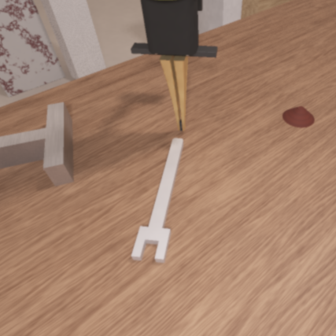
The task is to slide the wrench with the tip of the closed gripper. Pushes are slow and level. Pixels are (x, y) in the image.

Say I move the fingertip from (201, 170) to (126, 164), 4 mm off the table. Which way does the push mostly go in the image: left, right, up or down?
left

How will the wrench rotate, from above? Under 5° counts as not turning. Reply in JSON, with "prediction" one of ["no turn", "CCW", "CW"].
{"prediction": "CCW"}
